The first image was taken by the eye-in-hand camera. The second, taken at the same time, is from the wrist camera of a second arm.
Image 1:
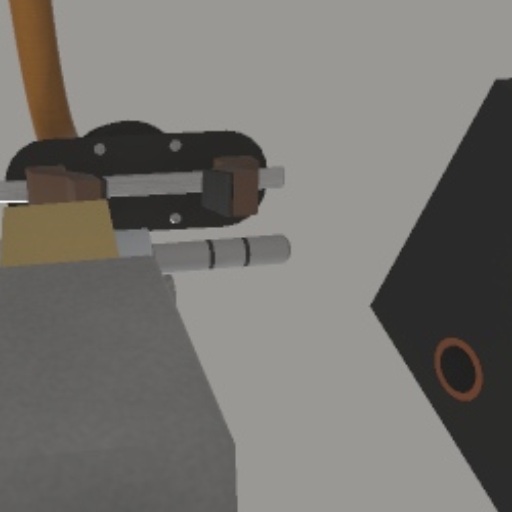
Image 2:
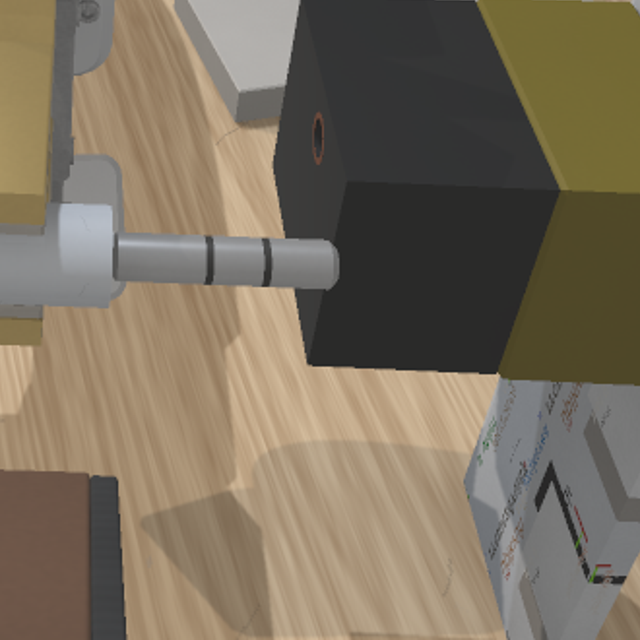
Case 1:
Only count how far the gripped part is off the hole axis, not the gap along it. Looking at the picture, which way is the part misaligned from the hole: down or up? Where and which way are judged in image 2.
Down

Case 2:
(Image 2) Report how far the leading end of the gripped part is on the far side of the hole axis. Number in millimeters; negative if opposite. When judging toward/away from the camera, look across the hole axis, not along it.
-39

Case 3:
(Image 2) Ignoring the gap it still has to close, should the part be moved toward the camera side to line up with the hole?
No

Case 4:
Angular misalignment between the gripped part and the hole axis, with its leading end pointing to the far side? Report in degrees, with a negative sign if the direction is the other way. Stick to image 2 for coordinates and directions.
1

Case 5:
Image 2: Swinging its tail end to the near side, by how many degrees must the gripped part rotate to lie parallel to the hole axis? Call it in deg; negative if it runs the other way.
-1
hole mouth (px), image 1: (457, 368)
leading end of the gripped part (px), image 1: (286, 248)
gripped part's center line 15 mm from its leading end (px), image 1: (217, 253)
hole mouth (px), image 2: (318, 138)
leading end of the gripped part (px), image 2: (335, 265)
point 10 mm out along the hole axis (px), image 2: (258, 135)
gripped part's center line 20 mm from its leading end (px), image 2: (184, 259)
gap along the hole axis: 6 mm
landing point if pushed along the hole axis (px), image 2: (381, 267)
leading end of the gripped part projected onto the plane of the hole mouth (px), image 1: (314, 246)

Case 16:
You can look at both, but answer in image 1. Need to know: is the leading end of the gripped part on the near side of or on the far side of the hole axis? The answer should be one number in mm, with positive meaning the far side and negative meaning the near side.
37

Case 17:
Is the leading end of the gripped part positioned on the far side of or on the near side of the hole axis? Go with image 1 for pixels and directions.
far side

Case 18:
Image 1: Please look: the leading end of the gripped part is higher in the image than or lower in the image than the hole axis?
higher

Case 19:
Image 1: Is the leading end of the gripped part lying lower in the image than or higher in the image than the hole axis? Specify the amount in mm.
23 mm higher
